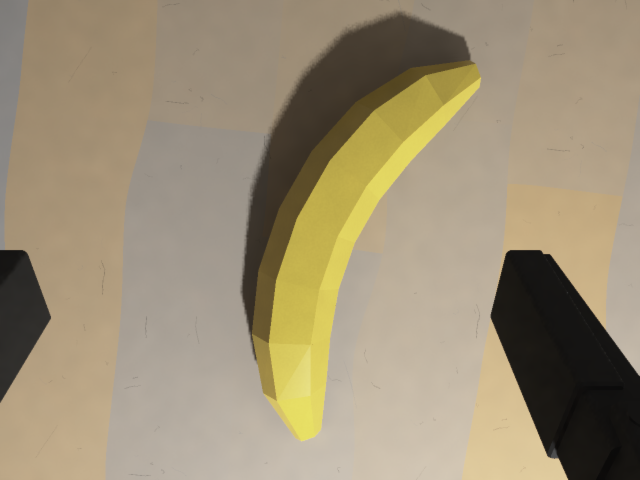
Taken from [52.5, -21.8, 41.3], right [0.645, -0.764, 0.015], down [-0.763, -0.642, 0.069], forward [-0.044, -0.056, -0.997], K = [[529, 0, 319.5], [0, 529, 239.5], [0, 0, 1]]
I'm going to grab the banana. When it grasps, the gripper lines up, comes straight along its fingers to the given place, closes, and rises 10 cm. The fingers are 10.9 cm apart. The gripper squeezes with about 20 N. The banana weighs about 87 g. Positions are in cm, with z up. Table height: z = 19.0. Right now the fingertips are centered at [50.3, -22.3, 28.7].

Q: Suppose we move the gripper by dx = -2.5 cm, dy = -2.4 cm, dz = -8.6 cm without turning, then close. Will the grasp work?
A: Yes.

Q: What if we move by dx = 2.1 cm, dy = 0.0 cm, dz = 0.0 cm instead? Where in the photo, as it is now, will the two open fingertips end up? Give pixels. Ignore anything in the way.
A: [95, 218] and [554, 218]
